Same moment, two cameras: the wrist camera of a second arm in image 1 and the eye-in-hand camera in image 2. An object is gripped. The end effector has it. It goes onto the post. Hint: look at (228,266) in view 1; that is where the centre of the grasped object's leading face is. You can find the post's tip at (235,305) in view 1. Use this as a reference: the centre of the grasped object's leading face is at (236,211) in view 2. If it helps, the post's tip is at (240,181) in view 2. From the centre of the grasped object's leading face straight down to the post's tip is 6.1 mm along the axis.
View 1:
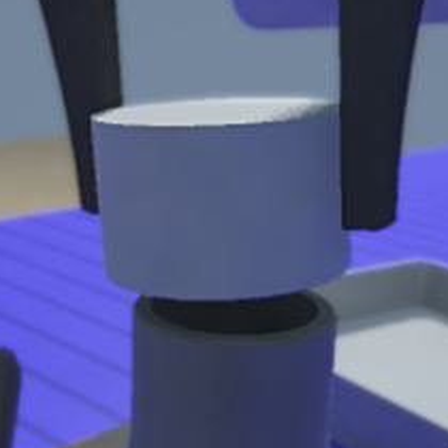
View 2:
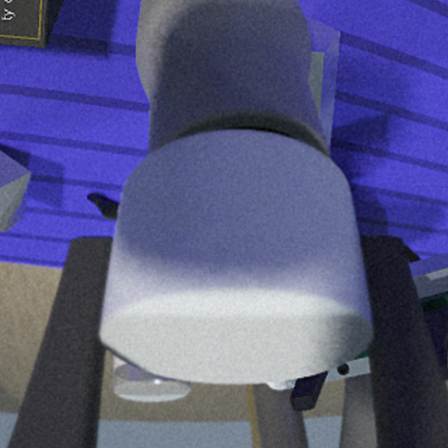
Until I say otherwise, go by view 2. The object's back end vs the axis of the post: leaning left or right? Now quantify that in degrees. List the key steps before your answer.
Leading end at (236,211)
20 mm back along its center line: (236,328)
If it were straight, that would be at (249,327)
The difference has a component of 13.0 px left
At about 7.22 px/mm, that's 13.0 / 7.22 = 1.8 mm
Its back end leans asin(1.8 / 20) = 5° that way, so its leading end points right
Answer: left, 5 deg
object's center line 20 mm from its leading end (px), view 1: (222,131)
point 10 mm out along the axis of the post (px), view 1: (237,241)
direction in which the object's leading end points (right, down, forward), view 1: [0.04, 0.95, 0.30]
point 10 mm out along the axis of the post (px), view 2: (246,230)
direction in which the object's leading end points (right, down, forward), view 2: [0.00, -0.82, 0.57]
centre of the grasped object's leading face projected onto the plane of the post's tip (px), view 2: (232,182)
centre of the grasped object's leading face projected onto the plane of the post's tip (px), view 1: (227,304)
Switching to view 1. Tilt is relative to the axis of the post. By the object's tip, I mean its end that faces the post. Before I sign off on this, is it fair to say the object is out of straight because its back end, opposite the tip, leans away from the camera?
Yes
